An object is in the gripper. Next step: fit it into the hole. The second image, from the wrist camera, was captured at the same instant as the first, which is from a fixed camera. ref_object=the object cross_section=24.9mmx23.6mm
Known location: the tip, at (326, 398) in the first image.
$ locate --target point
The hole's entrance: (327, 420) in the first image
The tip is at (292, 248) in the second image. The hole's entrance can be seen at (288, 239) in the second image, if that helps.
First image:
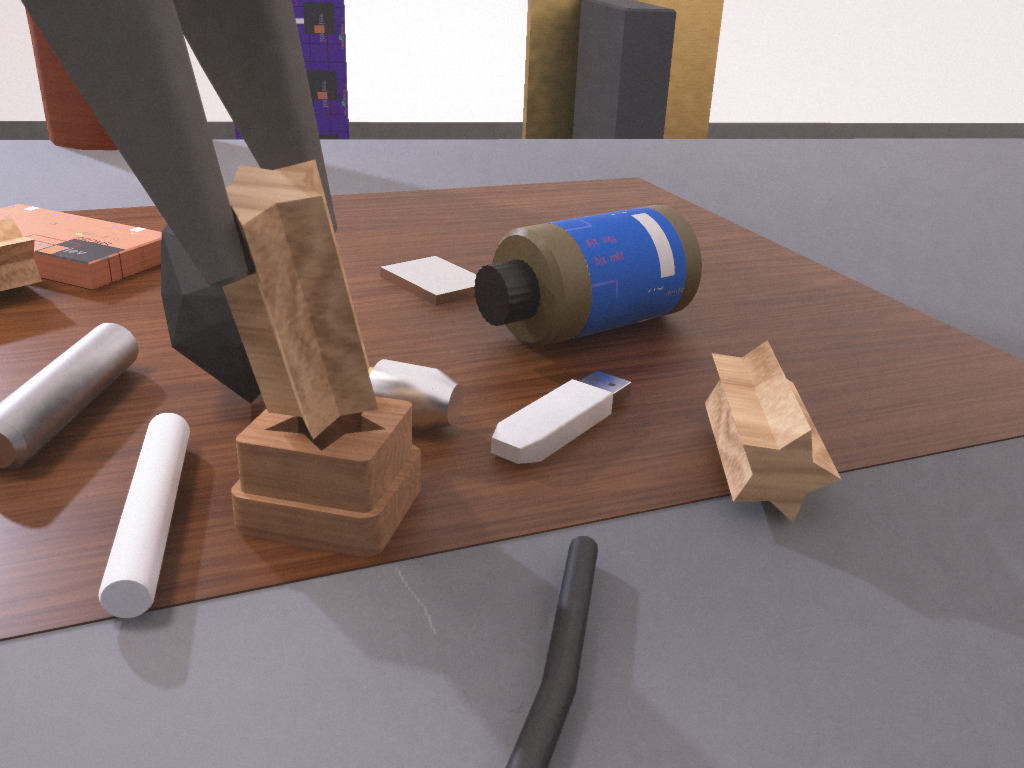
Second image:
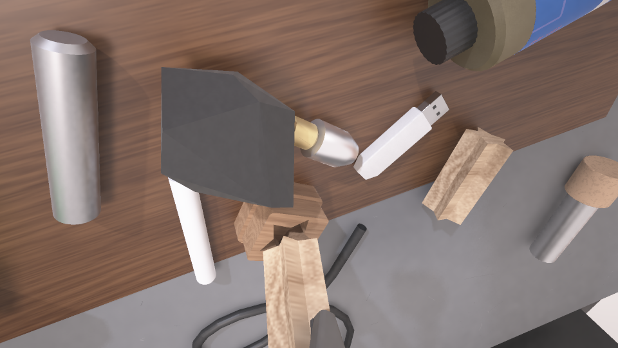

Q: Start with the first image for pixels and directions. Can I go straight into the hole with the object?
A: No. Tilt the object's rear end 11 degrees to the right and 13 degrees further from the camera, pivoting on its tip. Roll it 9 degrees anticlockwise, as seen from its rear end. Then push it straight in.
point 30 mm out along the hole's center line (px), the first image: (321, 293)
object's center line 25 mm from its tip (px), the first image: (298, 306)
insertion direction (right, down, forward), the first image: [-0.04, 0.90, 0.43]
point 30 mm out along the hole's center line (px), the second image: (311, 296)
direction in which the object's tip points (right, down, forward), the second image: [-0.14, -0.77, 0.63]
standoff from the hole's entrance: 5 mm
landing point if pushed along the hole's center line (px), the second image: (288, 239)
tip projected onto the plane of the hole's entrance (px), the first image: (328, 420)
